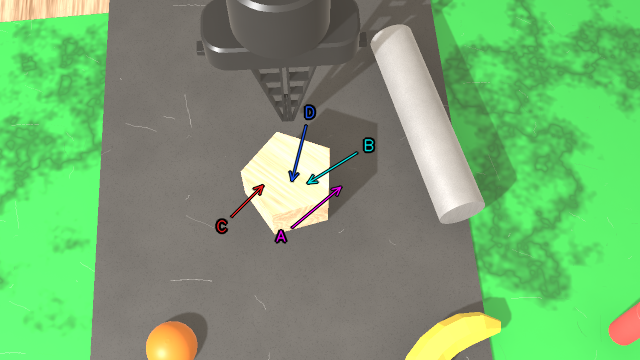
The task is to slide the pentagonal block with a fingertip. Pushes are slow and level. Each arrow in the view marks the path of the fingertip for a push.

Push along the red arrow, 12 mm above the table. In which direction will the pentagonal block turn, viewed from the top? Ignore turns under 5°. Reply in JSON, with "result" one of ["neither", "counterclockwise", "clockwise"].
{"result": "clockwise"}

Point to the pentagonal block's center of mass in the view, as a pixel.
[290, 183]
